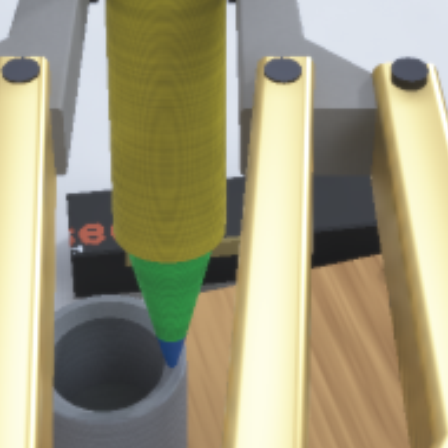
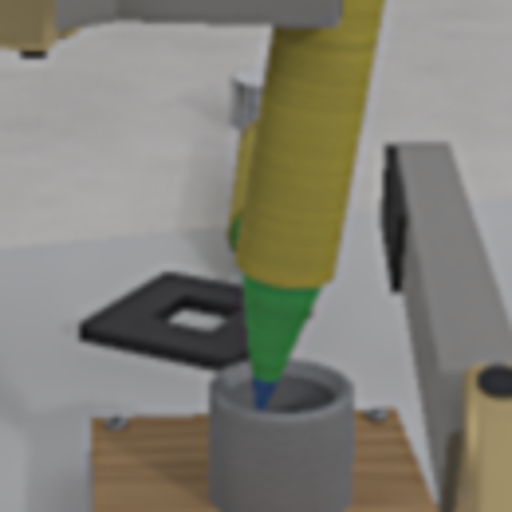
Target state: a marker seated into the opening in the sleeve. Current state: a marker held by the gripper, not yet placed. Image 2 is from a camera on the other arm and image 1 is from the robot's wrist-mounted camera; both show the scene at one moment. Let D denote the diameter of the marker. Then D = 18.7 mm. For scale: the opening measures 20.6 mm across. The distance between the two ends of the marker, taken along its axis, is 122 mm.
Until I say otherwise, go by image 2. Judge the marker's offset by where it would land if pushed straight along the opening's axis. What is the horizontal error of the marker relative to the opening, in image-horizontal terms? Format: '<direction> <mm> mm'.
left 4 mm
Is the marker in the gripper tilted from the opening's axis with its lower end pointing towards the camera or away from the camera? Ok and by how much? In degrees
away, 1°
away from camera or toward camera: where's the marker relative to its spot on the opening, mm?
toward camera, 11 mm
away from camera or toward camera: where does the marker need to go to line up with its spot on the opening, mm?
away from camera, 11 mm
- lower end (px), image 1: (171, 363)
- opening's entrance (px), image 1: (106, 355)
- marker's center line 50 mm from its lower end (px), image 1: (167, 118)
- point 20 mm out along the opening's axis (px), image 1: (101, 275)
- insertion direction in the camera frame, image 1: [0.00, 0.84, 0.54]
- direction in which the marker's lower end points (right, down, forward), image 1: [0.00, 0.91, 0.41]
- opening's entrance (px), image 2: (281, 386)
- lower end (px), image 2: (260, 409)
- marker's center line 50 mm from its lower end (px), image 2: (303, 159)
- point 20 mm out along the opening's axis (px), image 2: (282, 289)
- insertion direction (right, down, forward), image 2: [0.00, 0.95, 0.31]
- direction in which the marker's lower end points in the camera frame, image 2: [-0.14, 0.93, 0.33]
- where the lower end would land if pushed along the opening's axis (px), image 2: (260, 410)
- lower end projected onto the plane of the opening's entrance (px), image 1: (171, 364)
